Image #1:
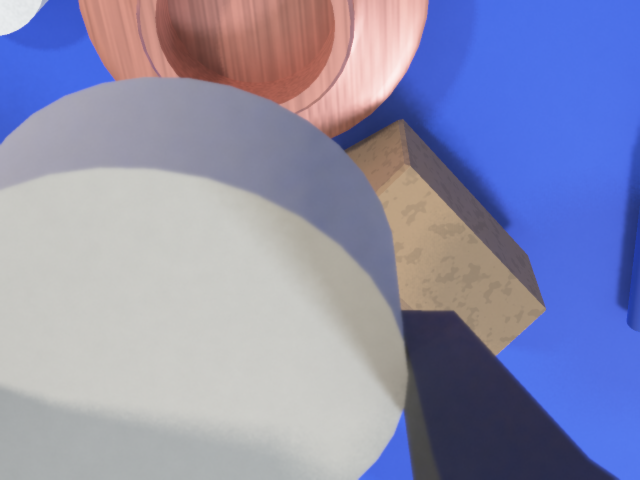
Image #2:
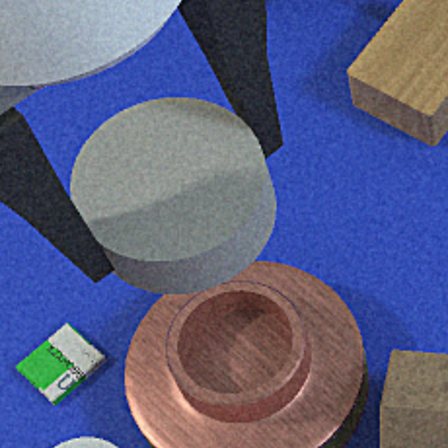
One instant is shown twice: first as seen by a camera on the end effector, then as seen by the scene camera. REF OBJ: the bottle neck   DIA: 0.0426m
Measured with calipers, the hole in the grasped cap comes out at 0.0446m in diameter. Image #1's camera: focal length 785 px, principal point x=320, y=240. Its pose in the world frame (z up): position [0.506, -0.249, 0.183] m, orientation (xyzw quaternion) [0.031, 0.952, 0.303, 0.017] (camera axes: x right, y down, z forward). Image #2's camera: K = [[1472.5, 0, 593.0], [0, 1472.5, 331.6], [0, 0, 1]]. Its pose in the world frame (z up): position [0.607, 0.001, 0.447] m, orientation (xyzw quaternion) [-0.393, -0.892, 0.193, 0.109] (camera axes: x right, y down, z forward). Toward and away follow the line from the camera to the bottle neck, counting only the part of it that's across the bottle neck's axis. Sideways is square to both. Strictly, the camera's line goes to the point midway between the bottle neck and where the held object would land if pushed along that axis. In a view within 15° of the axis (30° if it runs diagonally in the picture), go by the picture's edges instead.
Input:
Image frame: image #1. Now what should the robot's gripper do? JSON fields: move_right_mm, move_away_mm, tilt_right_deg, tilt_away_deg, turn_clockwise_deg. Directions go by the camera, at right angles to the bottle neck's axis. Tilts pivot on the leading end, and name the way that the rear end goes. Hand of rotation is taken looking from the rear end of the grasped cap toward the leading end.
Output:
{"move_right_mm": -0.4, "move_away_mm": 0.0, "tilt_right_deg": 0, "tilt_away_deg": 0, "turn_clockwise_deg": 0}
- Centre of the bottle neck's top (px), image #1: x=245, y=27
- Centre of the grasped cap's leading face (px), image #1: x=186, y=271
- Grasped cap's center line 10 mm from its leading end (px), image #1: x=171, y=330
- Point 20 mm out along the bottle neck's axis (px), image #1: x=234, y=68
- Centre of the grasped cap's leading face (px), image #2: x=183, y=213
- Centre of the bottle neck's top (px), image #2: x=235, y=341
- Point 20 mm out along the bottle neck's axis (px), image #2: x=223, y=312
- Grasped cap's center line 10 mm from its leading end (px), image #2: x=175, y=193
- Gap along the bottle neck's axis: 77.6 mm
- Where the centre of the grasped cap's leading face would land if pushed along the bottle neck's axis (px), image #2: x=236, y=340
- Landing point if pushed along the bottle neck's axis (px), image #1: x=247, y=28
